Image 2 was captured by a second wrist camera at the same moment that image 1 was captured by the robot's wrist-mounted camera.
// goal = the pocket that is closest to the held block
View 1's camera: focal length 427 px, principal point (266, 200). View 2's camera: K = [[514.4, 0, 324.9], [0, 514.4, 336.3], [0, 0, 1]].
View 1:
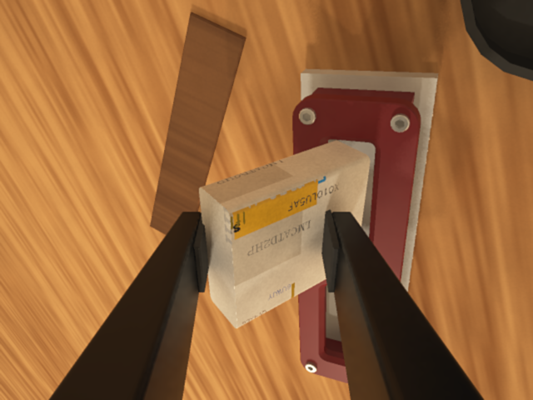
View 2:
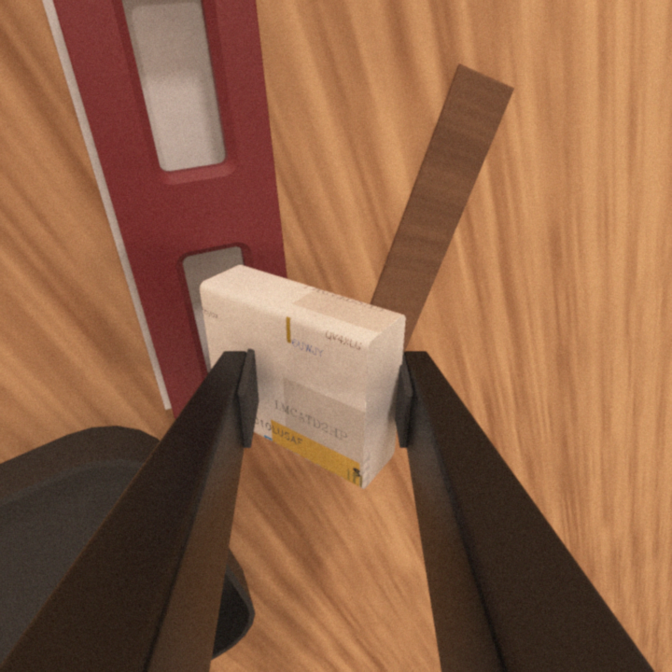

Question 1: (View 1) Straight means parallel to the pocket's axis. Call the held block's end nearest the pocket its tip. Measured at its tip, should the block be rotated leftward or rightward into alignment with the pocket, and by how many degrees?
Leftward, 31°

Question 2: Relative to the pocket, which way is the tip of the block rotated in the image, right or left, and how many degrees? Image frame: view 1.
Right, 31 degrees

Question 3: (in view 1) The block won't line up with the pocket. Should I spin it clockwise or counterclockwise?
Spin it 4° counterclockwise.

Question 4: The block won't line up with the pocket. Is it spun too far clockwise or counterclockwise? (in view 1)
It's spun 4° too far clockwise.

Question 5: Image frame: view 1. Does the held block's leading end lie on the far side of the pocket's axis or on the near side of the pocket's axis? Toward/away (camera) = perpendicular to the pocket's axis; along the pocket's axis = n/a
Near side

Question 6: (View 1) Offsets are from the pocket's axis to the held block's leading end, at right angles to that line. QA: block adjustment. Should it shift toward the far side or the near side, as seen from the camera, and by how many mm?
Far side, 2.4 mm

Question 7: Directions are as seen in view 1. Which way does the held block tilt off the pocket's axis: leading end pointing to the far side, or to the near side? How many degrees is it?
Near side, 10 degrees

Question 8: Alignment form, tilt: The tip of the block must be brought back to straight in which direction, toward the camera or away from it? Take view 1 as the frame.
The tip must be brought back 10° away from the camera.
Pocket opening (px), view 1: (346, 199)
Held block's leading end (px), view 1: (345, 204)
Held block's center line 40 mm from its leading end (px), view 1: (241, 251)
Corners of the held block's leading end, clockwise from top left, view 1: (333, 138), (370, 156), (356, 264), (325, 242)
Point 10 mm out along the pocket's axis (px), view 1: (339, 215)
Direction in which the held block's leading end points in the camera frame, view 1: [0.81, -0.32, 0.49]
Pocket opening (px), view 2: (227, 323)
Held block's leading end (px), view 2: (230, 342)
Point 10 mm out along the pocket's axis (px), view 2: (235, 340)
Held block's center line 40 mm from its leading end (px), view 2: (356, 394)
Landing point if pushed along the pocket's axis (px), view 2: (225, 330)
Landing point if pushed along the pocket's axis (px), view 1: (349, 194)
